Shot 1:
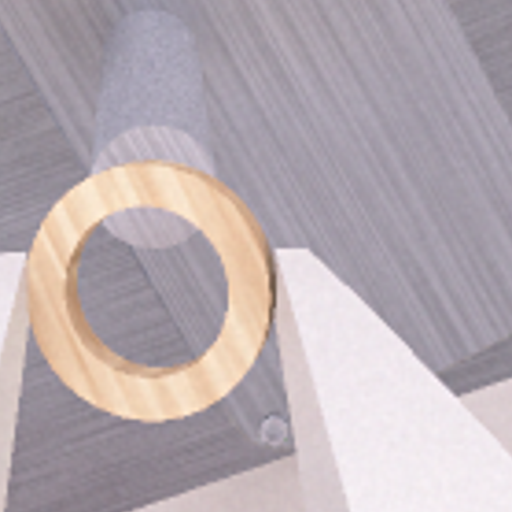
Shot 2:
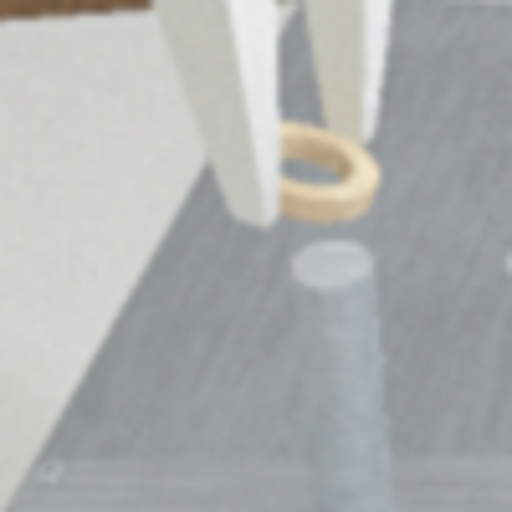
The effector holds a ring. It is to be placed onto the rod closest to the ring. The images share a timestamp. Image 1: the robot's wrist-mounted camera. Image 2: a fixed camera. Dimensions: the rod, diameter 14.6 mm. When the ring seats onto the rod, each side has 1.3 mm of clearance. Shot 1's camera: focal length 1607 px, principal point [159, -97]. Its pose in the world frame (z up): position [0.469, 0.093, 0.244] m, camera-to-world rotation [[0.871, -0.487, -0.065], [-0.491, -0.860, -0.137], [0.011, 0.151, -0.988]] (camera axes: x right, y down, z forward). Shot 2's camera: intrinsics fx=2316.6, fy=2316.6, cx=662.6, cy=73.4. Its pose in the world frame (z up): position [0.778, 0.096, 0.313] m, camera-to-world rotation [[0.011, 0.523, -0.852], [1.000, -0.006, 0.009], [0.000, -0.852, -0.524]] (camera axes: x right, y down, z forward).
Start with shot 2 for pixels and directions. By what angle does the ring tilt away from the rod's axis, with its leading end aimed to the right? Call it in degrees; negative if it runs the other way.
-18
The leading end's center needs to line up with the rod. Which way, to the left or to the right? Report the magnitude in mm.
Right, 4.1 mm
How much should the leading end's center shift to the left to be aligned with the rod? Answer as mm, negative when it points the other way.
-4.1
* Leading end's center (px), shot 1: [156, 283]
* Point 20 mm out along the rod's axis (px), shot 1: [154, 251]
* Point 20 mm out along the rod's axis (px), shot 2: [323, 171]
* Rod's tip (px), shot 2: [331, 263]
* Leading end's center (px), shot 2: [300, 183]
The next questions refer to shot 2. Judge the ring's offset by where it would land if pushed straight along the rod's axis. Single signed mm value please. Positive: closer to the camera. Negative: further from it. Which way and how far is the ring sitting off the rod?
-3.1
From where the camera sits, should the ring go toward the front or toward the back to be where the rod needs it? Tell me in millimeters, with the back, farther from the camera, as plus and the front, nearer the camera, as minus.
-3.1 mm
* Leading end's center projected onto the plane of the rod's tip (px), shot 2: [307, 256]
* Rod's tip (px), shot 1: [153, 187]
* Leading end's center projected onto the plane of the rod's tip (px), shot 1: [154, 230]
